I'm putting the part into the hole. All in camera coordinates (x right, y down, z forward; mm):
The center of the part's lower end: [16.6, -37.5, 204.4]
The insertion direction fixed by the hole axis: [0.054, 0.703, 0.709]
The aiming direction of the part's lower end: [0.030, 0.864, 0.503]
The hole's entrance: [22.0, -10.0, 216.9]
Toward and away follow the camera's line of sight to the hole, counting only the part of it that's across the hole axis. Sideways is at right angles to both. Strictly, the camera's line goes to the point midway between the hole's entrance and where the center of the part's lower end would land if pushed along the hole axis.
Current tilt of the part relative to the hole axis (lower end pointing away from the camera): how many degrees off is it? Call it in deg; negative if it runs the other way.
-15
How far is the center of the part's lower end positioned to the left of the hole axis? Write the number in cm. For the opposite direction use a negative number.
0.5
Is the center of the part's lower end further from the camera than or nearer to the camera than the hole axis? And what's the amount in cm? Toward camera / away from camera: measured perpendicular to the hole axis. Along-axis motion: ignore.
Further, 1.0 cm
